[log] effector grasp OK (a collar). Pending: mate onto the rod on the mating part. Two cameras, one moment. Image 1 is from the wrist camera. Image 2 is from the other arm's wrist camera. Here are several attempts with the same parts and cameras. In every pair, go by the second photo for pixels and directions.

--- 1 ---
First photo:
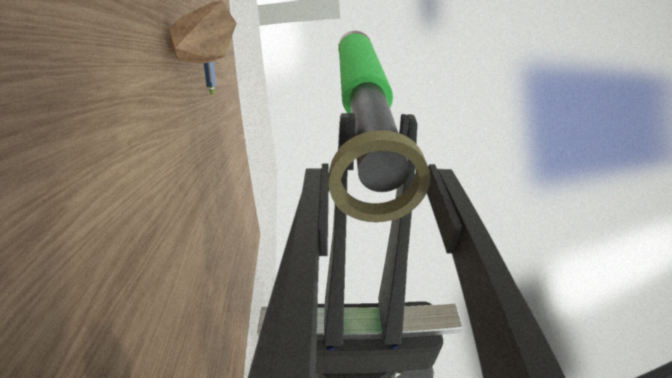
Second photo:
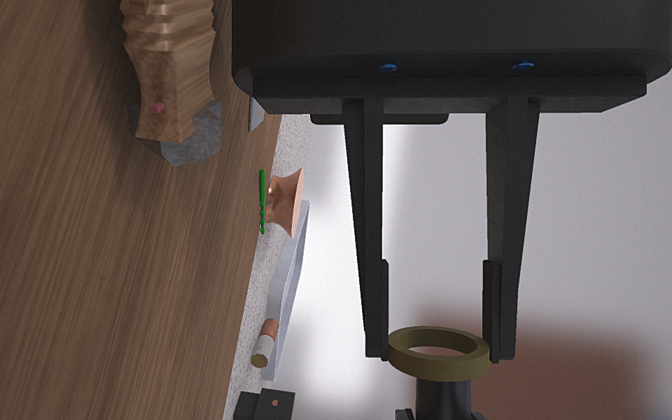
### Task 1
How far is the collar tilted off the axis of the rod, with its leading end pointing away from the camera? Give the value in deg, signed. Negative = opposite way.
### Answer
1
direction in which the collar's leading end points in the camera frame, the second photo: [-0.01, 1.00, 0.03]

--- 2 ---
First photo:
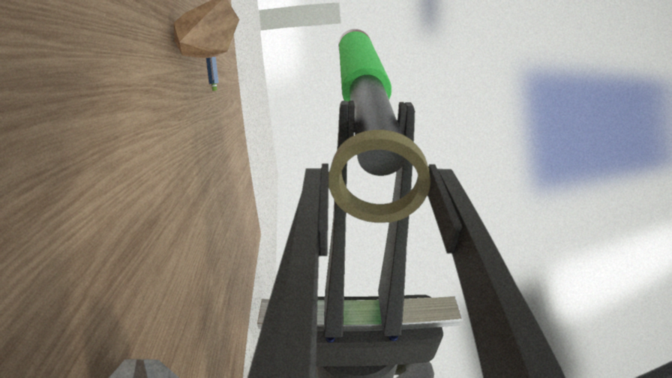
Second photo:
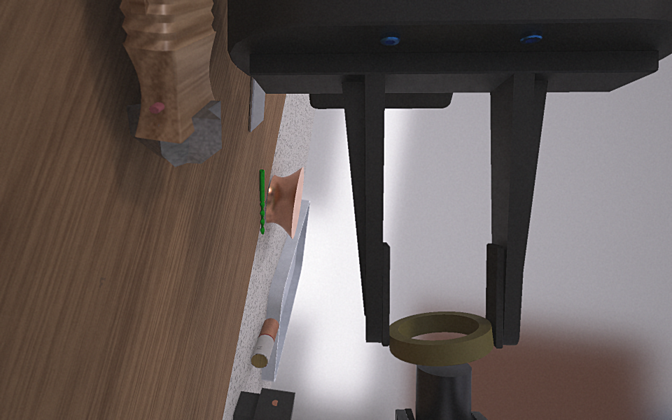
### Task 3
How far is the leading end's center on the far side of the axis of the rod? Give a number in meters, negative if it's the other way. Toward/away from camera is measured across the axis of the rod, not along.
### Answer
-0.003
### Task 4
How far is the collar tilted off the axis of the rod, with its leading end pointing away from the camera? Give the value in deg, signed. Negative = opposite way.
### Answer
2
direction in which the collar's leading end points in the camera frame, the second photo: [0.13, 0.99, 0.02]

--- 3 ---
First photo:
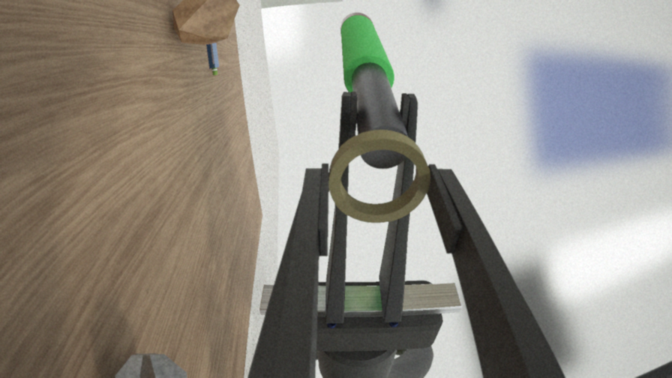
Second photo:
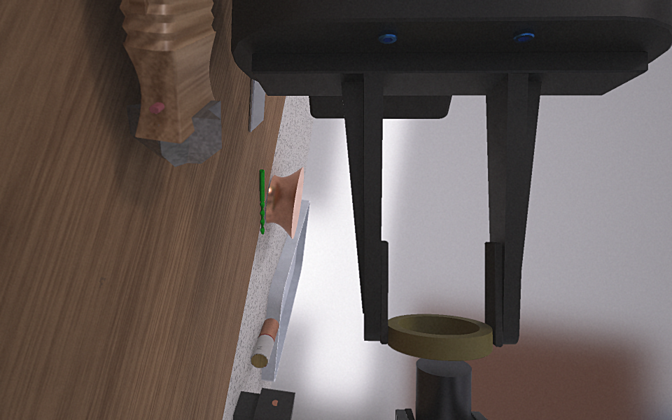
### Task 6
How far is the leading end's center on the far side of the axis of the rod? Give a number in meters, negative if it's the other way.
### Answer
-0.005
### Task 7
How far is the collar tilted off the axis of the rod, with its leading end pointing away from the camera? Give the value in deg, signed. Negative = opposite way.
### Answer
-3
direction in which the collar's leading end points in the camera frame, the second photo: [-0.01, 1.00, -0.04]
